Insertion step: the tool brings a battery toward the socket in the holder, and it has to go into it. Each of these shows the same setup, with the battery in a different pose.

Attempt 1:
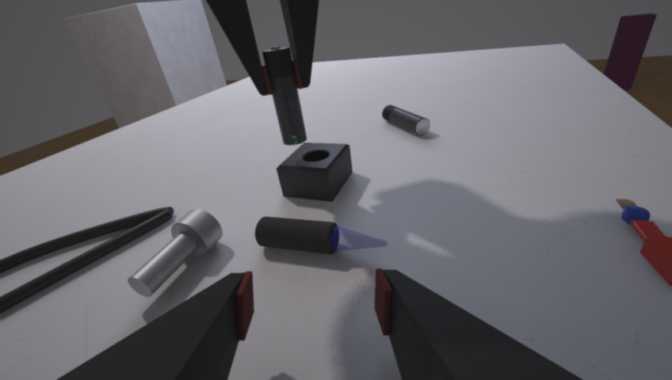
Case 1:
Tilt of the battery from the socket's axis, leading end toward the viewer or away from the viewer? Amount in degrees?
2° toward
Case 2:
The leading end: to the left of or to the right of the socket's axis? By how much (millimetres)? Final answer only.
10.6 mm left
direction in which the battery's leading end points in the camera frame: [0.14, 0.87, 0.47]

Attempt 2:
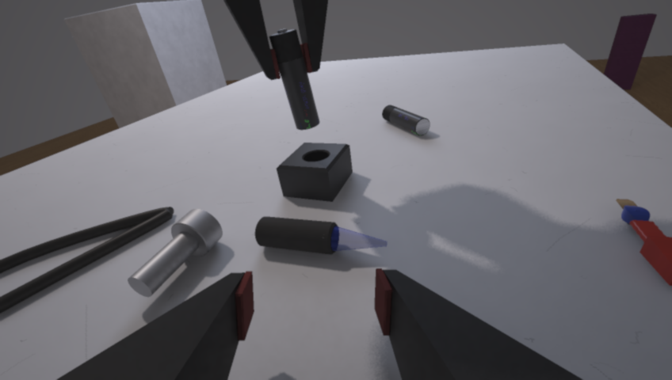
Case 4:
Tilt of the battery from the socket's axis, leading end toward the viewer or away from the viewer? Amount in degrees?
0°
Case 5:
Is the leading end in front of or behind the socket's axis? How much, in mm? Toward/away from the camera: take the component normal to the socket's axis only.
4.1 mm behind
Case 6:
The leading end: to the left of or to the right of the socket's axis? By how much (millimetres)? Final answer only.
1.4 mm left
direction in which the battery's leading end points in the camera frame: [0.22, 0.83, 0.51]

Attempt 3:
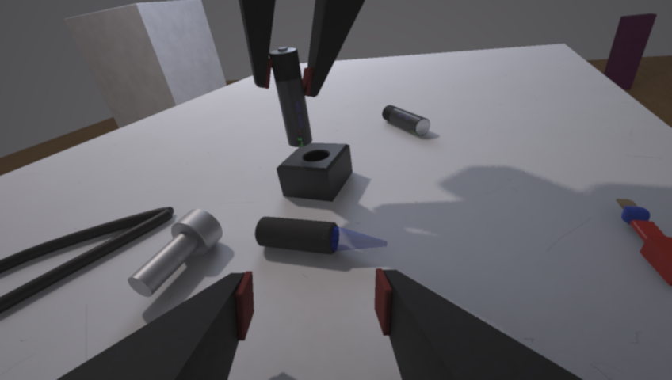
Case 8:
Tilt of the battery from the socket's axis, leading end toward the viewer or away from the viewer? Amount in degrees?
4° away
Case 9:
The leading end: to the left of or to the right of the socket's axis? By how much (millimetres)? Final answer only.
7.6 mm left
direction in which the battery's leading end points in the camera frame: [0.11, 0.82, 0.56]

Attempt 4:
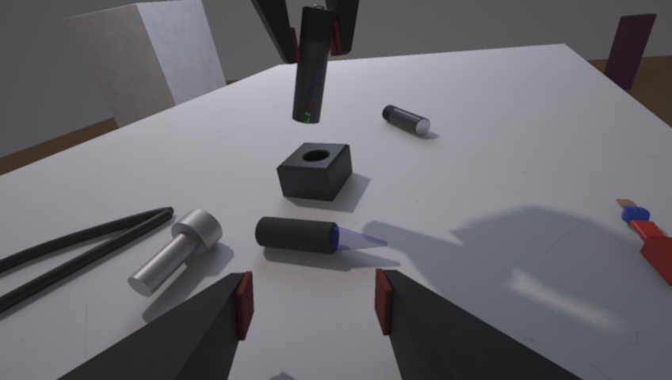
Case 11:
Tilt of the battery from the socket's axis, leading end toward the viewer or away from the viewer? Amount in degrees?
2° toward
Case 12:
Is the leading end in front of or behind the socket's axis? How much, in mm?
16.5 mm in front
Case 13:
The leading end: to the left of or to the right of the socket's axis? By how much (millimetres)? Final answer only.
2.2 mm left
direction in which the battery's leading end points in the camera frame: [-0.16, 0.89, 0.44]

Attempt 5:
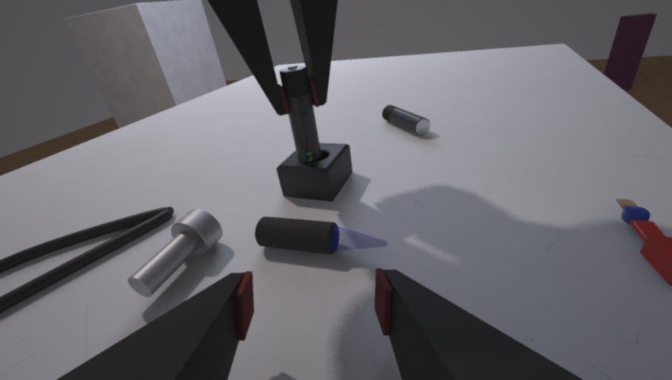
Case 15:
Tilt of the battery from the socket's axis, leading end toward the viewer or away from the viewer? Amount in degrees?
0°
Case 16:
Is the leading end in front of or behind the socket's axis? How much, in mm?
2.1 mm in front
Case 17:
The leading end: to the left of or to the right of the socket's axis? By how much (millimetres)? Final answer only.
3.9 mm left
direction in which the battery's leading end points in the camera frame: [0.13, 0.85, 0.51]

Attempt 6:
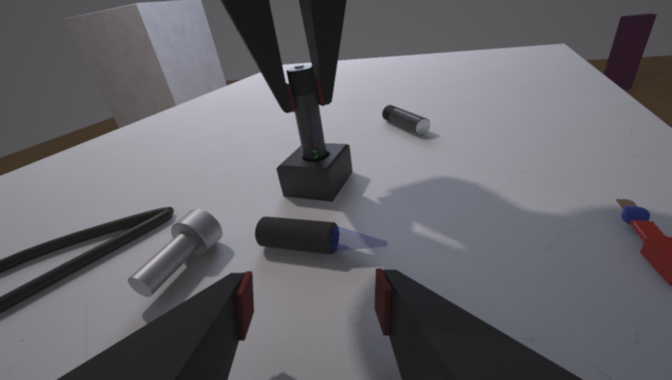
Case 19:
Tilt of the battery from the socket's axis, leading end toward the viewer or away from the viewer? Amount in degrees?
0°
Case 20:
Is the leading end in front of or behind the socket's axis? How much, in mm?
1.6 mm behind
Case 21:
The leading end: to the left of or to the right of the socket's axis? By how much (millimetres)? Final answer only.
0.6 mm left
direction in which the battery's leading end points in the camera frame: [0.13, 0.85, 0.51]

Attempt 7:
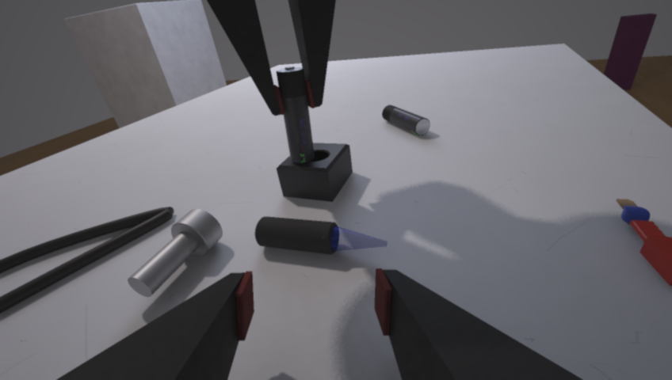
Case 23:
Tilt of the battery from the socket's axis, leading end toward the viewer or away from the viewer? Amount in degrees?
0°
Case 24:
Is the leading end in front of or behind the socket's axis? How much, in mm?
2.3 mm in front
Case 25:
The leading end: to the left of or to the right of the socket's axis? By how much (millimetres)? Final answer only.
8.1 mm left
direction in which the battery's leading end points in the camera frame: [0.08, 0.87, 0.50]
